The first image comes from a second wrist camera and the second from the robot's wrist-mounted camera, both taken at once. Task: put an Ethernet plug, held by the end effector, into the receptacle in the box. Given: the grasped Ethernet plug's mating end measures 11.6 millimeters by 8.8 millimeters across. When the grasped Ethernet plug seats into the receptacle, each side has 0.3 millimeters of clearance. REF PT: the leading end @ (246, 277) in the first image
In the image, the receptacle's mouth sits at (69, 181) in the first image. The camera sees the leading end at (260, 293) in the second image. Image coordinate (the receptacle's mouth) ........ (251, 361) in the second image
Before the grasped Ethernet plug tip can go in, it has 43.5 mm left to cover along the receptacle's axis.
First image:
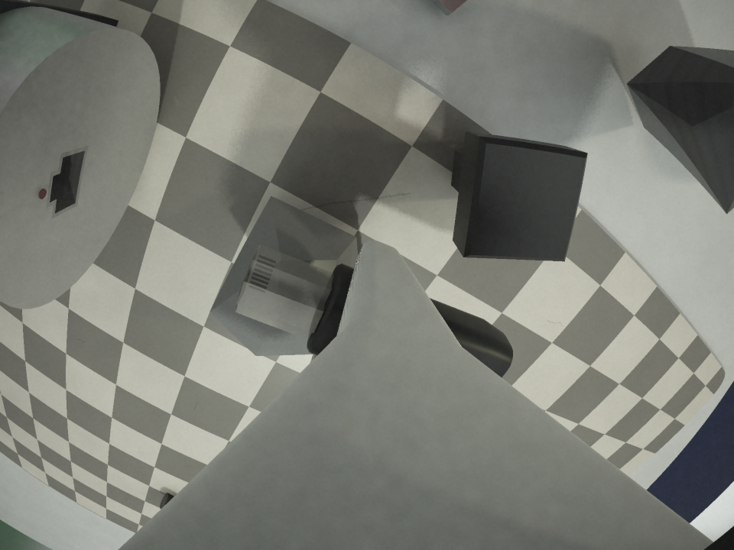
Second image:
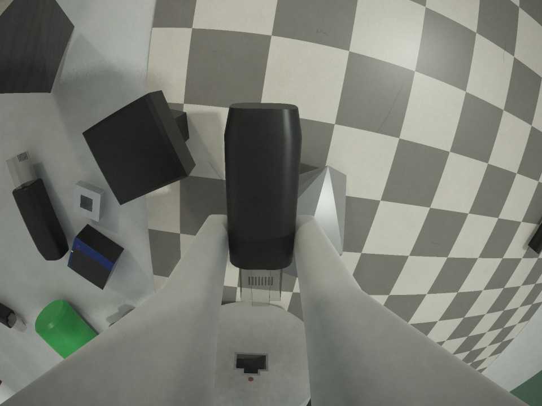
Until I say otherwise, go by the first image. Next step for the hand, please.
Swing the Ethernet plug's rear end 3° toward the bottom of the picture, pivoting on its leading end. Move the Ethernet plug 1.6 mm toward the top of the picture and 0.5 mm to the far side. Then push it straight in.
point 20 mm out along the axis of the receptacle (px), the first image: (143, 219)
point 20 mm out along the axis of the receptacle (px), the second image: (253, 334)
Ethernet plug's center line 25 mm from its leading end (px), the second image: (261, 223)
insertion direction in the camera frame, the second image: [-0.09, 0.90, 0.43]
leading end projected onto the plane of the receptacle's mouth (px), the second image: (253, 364)
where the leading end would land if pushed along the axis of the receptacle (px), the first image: (64, 188)
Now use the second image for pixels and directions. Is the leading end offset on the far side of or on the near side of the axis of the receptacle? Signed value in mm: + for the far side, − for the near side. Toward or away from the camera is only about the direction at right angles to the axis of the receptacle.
-1.2
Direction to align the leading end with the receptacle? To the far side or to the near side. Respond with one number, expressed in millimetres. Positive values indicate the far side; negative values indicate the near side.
1.2
